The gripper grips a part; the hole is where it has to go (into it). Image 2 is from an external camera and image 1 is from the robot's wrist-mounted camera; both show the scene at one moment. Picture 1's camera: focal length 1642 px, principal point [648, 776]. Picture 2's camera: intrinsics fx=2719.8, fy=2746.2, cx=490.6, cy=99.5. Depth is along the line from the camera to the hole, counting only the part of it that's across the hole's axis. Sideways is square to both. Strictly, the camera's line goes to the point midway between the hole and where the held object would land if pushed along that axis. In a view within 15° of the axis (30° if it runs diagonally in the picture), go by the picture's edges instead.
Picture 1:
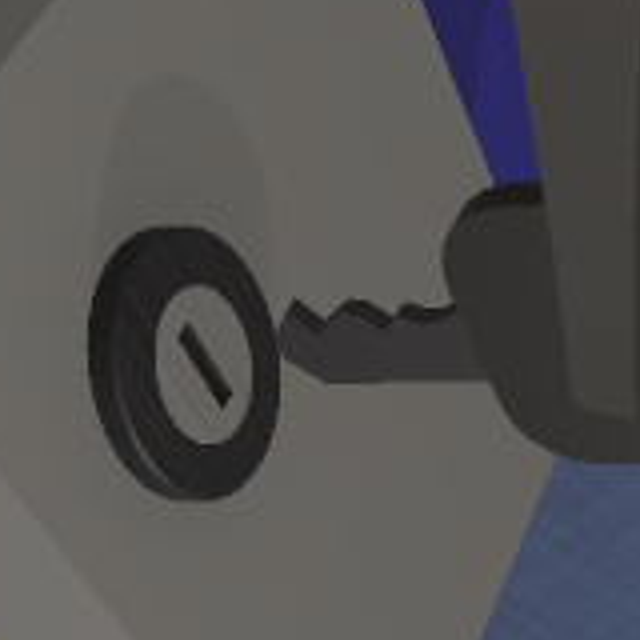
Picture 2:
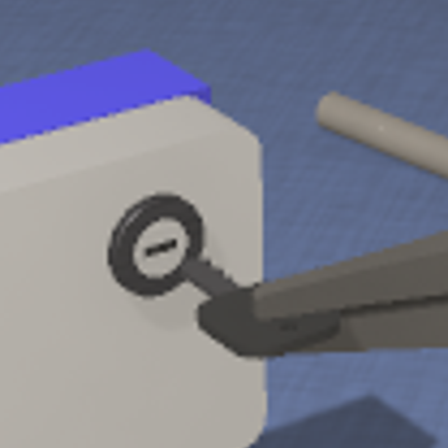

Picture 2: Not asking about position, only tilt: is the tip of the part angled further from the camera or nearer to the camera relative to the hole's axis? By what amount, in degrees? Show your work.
Tip at [189, 263]
30 mm back along its center line: [258, 311]
If it were straight, that would be at [258, 311]
The difference has a component of 0.0 px nearer to the camera
At about 3.29 px/mm, that's 0.0 / 3.29 = 0.0 mm
Its tail end leans asin(0.0 / 30) = 0° that way
Answer: 0°
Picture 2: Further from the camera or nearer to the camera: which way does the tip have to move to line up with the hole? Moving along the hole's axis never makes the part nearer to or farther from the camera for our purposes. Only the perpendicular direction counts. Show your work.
Picture 2: tip at [189, 263], hole at [160, 248]
Picture 1: tip at [282, 341], hole at [205, 366]
Let g be the gap along the axis, d the offset away from picture 2's camera, and s the offset downward in picture 2
s ≈ -1.0 mm
In picture 2 it looks 7.5 mm out along the axis: 0.63 g + 0.78 d = 7.5
In picture 1 it looks -2.1 mm across the axis (down is positive): -1.0 d + 0.06 s = -2.1
Solving: g = 9.4 mm, d = 2.0 mm
Answer: nearer
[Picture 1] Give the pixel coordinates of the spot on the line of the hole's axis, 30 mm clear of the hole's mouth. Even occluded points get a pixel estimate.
[487, 360]
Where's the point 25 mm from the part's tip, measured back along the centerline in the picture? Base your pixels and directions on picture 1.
[527, 334]
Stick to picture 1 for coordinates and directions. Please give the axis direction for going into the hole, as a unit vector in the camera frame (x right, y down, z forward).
[-0.93, -0.08, 0.37]
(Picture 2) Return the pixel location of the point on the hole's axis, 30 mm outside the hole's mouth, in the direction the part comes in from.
[228, 295]
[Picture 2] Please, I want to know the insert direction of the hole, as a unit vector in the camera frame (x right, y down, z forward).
[-0.61, -0.32, 0.73]
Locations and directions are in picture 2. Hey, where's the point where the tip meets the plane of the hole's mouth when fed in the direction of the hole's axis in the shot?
[168, 248]
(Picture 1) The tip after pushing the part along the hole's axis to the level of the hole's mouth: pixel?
[197, 343]
